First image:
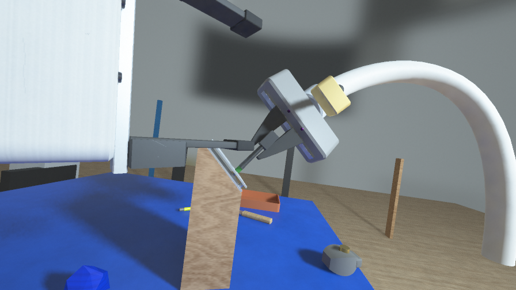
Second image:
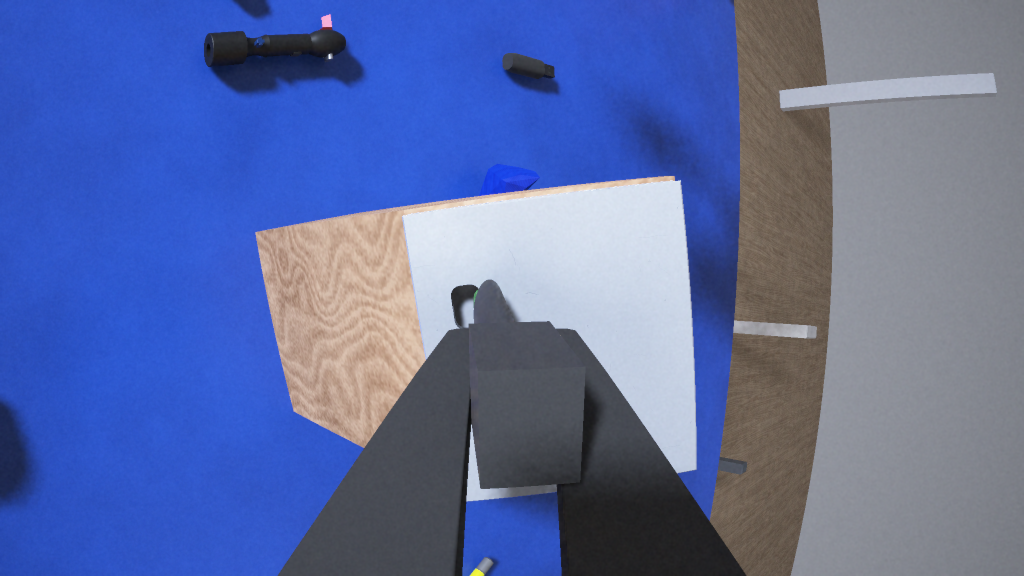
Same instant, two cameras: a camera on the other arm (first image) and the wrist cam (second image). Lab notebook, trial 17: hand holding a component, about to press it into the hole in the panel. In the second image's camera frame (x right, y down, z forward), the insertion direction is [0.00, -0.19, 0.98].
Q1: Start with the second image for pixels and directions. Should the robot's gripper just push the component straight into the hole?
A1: No. Tilt the component's back end 7.2° left, pivoting on its tip. Twist it 7.6° counterclockwise, as seen from its back end. Move the component 5.1 mm left. Then push it straight in.
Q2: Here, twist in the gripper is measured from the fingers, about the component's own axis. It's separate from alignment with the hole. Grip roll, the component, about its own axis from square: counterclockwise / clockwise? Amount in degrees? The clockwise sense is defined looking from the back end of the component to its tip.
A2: 0.0°
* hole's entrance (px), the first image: x=238, y=174
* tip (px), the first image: x=236, y=171
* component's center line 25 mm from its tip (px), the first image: x=249, y=158
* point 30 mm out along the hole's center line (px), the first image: x=256, y=161
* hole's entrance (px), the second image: x=467, y=307
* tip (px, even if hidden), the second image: x=487, y=309
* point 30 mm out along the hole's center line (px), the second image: x=455, y=339
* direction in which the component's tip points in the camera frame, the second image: [-0.12, -0.18, 0.98]
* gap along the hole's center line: 0.6 mm
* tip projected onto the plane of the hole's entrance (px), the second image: x=487, y=308
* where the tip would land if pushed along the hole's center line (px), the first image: x=236, y=171
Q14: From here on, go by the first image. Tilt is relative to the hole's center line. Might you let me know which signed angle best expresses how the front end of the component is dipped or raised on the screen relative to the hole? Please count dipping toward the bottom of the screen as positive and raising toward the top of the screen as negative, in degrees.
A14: +7.1°
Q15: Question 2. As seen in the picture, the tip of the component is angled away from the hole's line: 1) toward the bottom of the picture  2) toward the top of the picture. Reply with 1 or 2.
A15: 1
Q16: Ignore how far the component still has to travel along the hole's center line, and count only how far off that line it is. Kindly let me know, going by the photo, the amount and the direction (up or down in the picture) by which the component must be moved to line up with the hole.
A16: Down, 5.1 mm
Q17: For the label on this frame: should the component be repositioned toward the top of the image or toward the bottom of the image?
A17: Bottom
